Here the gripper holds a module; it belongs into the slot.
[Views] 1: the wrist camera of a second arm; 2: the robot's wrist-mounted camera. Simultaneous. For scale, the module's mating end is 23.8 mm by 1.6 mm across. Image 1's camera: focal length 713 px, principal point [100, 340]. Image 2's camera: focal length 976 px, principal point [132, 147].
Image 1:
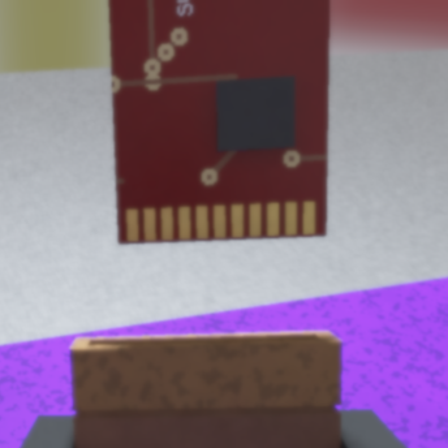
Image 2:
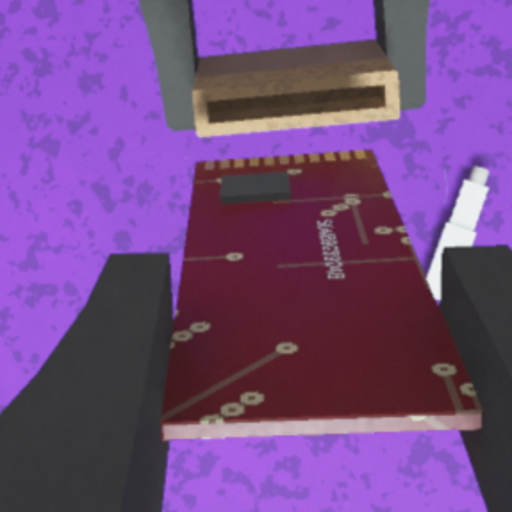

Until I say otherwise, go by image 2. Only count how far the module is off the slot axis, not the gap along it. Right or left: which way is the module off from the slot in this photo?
It's off to the left.

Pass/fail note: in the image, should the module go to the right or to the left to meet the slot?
To the right

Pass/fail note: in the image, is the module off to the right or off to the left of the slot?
Off to the left

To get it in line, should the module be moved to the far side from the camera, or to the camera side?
To the camera side, 4.5 mm.

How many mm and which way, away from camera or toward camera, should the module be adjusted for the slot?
4.5 mm toward the camera.

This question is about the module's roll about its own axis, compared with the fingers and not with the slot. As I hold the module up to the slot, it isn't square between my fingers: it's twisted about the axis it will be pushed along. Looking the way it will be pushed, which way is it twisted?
Counterclockwise

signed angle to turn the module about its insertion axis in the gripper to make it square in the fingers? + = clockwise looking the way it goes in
+2°

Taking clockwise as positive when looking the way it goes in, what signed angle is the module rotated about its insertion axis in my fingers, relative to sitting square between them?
-2°
